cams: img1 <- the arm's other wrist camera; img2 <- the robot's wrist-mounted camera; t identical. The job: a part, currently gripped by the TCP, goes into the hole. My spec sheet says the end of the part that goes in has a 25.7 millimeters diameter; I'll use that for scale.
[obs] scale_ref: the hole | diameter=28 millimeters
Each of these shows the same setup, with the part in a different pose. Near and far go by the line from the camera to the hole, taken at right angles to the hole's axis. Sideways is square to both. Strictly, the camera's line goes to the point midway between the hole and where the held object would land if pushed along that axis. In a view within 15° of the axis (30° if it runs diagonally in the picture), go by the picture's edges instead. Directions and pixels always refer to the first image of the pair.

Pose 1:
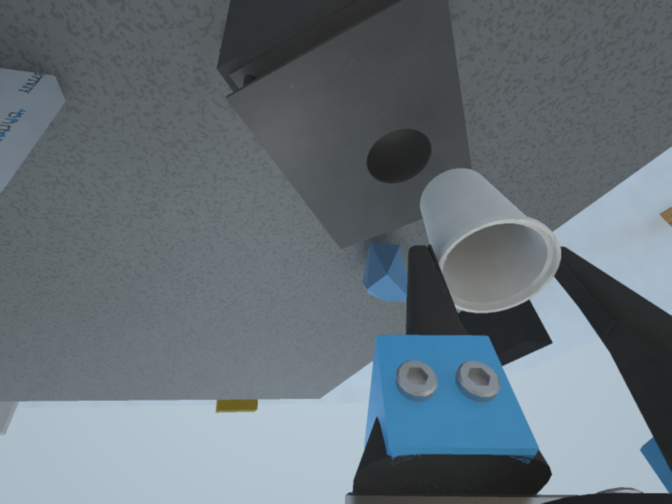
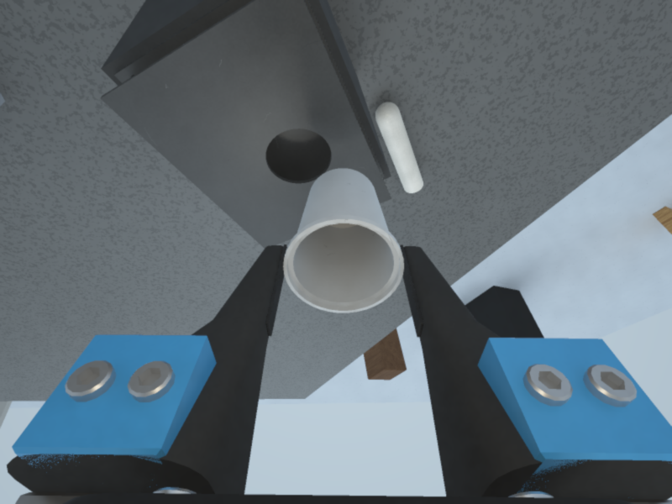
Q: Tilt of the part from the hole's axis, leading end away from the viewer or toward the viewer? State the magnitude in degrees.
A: Away, 18°

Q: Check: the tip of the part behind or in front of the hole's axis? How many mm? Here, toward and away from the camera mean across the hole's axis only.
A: Behind, 7.7 mm
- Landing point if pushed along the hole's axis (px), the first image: (432, 156)

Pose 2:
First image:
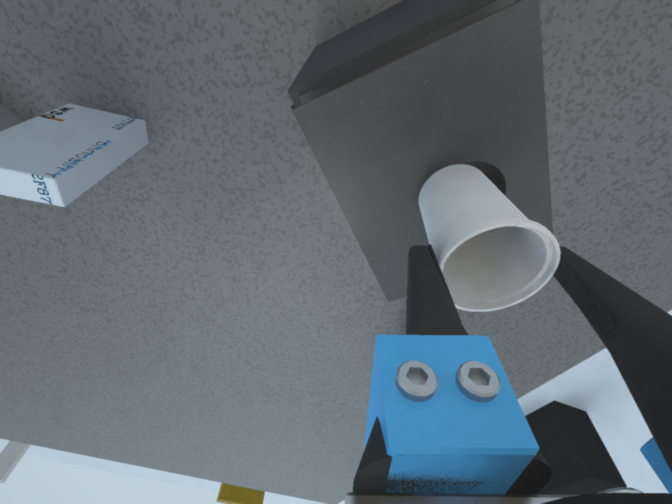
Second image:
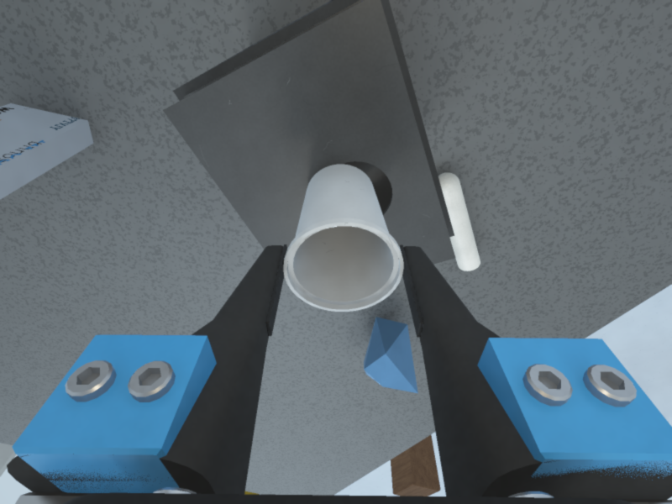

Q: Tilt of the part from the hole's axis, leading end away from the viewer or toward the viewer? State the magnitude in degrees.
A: Toward, 2°

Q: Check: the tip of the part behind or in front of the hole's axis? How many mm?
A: In front, 3.6 mm
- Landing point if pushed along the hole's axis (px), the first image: (452, 194)

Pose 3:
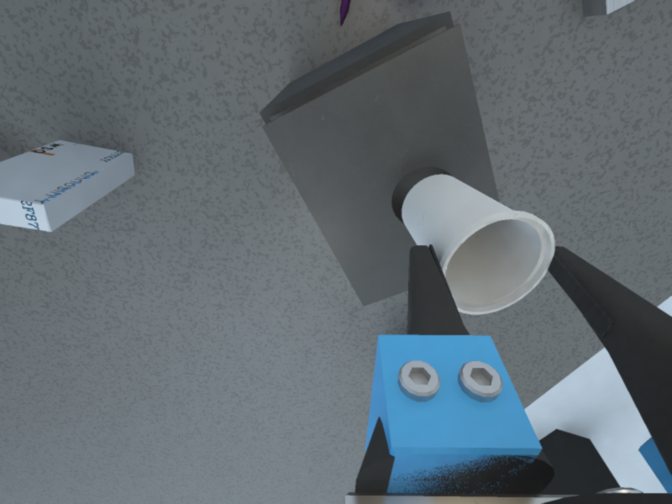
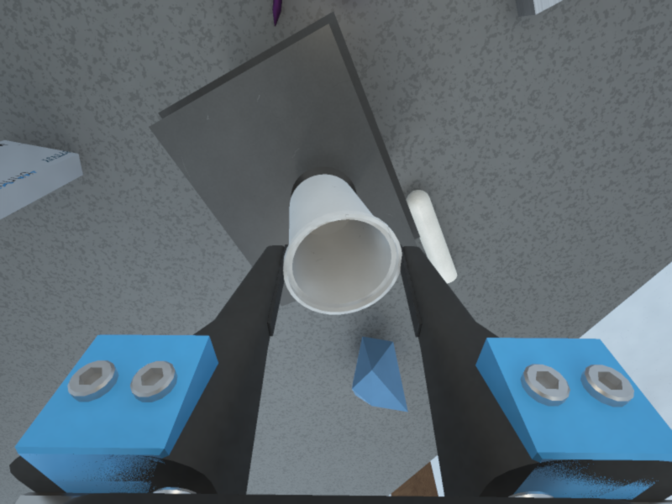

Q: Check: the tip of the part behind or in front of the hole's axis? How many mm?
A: In front, 2.1 mm
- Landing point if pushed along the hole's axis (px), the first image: (425, 193)

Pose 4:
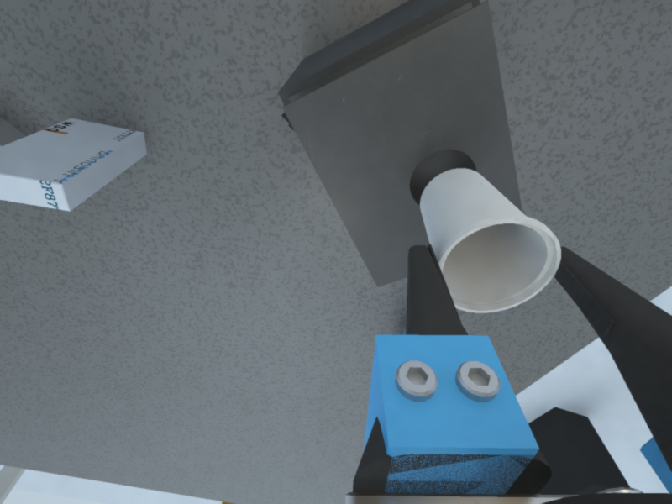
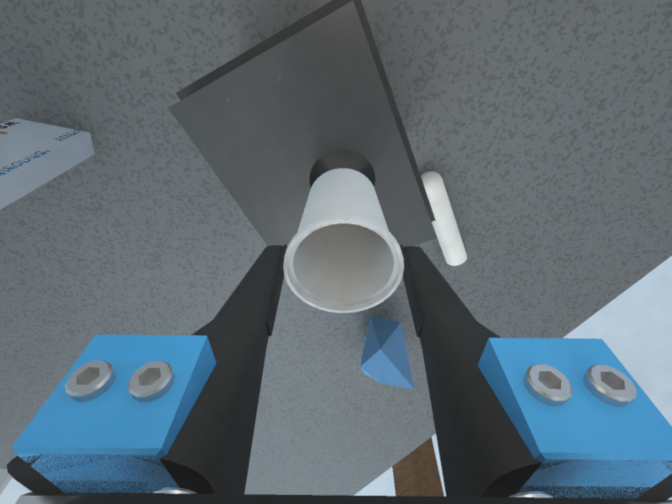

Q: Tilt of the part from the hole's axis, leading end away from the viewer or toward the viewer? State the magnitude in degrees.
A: 0°

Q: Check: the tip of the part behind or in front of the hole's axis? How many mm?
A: 0.0 mm
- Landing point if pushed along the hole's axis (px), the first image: (442, 181)

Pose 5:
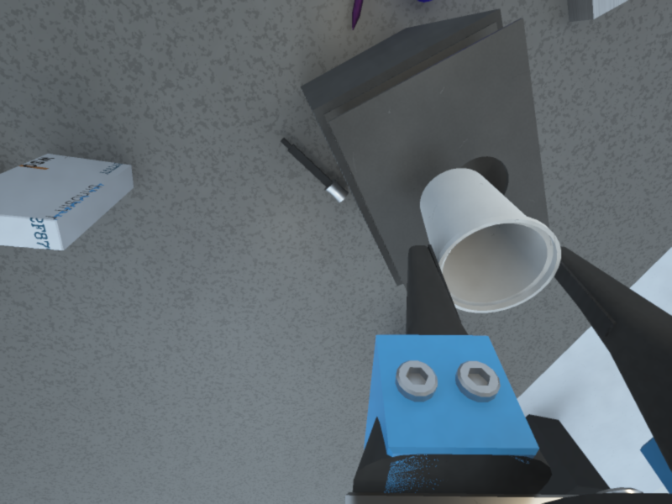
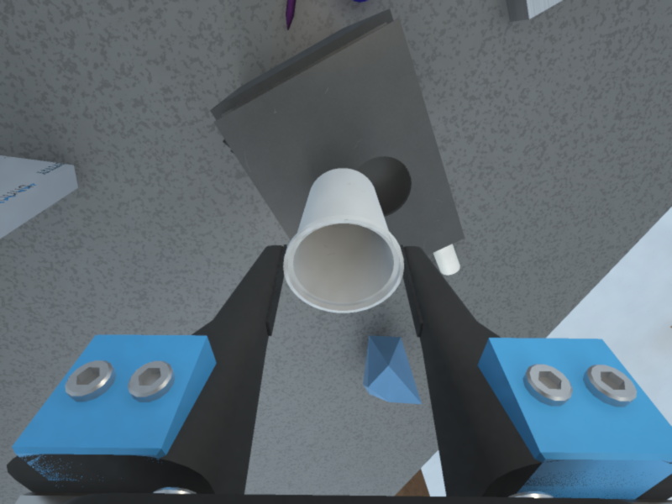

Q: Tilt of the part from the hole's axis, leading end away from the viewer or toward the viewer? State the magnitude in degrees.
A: Away, 4°

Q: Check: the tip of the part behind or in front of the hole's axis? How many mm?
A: In front, 17.5 mm
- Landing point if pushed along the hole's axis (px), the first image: (436, 184)

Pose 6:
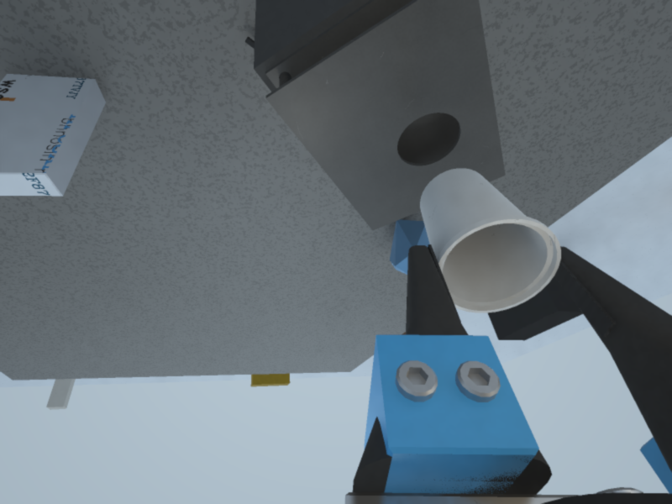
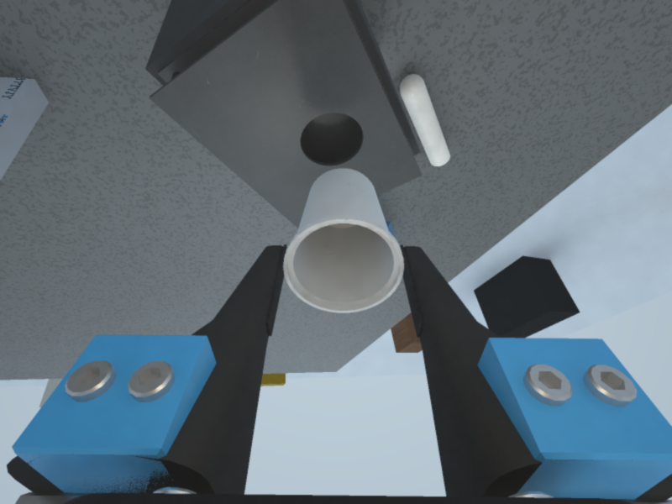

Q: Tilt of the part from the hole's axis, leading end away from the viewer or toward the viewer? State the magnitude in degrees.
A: Away, 21°

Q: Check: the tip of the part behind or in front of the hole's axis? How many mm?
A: In front, 0.1 mm
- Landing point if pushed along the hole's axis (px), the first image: (428, 141)
